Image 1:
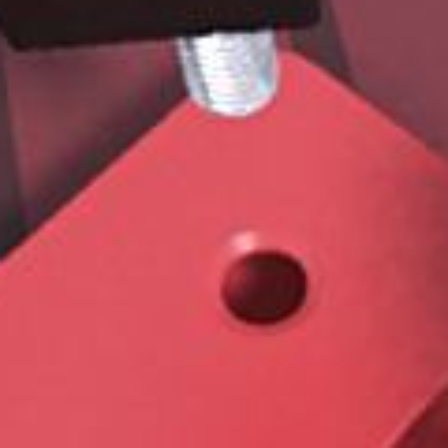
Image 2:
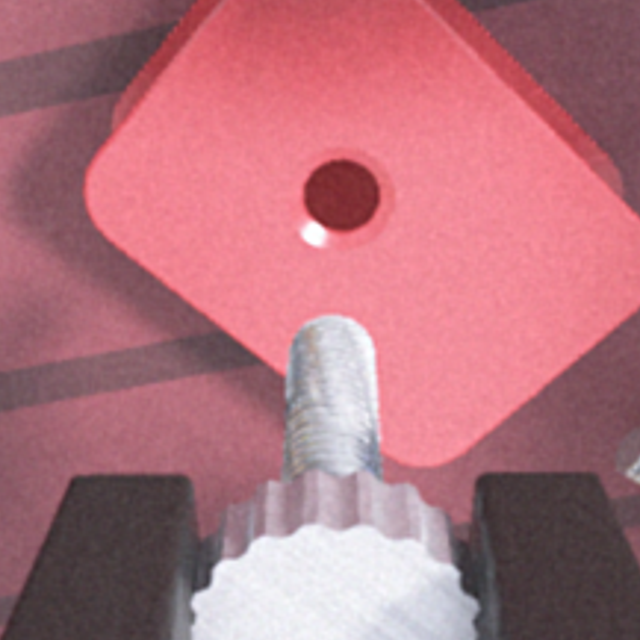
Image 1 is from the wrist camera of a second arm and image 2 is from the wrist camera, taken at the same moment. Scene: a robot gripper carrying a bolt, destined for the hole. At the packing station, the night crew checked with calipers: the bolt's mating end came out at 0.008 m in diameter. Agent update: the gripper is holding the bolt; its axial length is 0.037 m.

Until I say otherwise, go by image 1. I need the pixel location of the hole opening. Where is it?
(263, 282)
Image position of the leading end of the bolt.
(232, 80)
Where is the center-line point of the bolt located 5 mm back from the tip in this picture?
(226, 46)
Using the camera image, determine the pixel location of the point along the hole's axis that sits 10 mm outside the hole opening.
(256, 235)
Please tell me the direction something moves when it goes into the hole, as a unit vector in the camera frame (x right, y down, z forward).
[-0.05, 0.51, 0.86]
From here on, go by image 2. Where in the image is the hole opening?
(341, 200)
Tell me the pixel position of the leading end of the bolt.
(330, 351)
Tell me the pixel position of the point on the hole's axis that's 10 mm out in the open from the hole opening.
(342, 236)
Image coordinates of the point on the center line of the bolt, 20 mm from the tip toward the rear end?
(332, 481)
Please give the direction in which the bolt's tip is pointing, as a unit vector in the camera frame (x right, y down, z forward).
[0.01, -0.60, 0.80]
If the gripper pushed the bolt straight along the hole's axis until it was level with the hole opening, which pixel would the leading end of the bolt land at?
(330, 200)
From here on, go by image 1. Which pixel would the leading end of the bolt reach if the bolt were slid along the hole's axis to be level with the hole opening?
(263, 271)
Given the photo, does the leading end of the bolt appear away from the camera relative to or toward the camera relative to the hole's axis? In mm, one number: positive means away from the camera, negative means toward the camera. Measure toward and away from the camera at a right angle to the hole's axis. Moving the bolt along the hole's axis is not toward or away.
1.3
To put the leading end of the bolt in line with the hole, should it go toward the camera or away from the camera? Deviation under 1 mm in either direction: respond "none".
Toward
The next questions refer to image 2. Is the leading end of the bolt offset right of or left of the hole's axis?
Left
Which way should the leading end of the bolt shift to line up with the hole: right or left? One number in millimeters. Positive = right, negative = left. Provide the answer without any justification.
1.3
